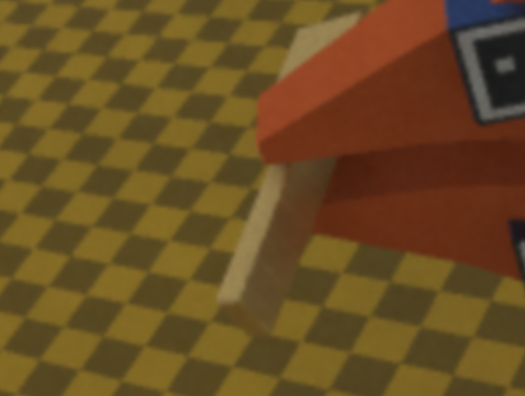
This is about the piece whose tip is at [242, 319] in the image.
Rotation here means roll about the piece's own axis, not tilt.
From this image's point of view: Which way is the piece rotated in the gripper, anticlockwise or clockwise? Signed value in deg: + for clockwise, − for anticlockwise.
-17

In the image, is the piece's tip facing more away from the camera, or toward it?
toward
